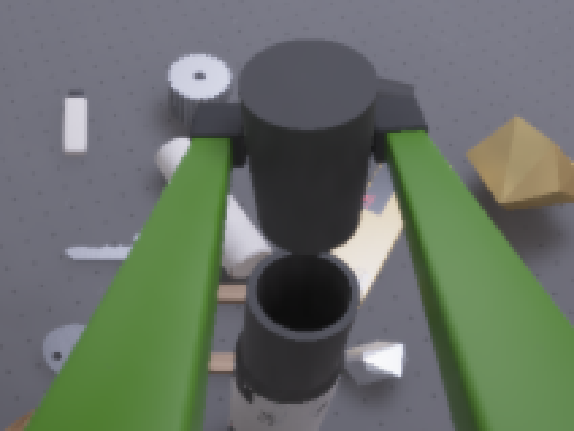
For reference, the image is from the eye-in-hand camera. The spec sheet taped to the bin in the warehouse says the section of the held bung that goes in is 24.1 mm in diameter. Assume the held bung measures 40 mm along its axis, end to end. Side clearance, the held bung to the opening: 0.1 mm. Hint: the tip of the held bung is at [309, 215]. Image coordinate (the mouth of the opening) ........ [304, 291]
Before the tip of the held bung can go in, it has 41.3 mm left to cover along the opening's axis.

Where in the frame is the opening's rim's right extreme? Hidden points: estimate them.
[351, 299]
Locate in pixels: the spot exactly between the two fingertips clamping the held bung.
[307, 117]
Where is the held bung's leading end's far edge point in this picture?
[317, 179]
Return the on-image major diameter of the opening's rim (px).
96 px
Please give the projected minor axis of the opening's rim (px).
78 px
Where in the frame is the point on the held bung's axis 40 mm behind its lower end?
[308, 83]
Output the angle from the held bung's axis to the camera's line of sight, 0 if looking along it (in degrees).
38°
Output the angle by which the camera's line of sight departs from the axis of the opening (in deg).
27°
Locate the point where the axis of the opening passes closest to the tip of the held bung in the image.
[321, 209]
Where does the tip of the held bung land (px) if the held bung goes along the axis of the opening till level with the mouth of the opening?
[293, 297]
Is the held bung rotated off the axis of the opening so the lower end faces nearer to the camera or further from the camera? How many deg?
nearer, 5°
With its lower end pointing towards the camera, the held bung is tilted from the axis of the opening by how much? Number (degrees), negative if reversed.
5
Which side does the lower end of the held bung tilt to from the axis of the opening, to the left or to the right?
right
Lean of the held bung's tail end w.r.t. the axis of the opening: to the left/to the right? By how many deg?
left, 7°
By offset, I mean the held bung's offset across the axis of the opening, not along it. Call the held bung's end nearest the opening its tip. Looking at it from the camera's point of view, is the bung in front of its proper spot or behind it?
front
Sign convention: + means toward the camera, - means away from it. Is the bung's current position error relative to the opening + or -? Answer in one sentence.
The error is +.
